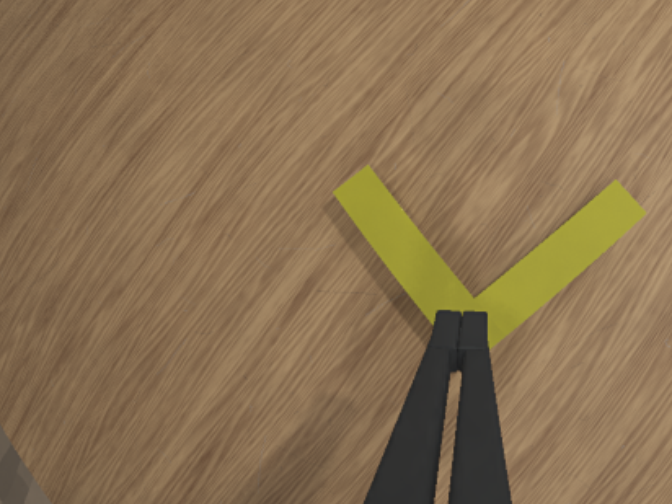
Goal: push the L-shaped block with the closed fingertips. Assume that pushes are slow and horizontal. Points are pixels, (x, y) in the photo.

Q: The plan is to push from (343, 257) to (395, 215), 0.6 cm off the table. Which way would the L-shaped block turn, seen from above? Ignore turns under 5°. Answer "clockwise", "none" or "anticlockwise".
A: clockwise
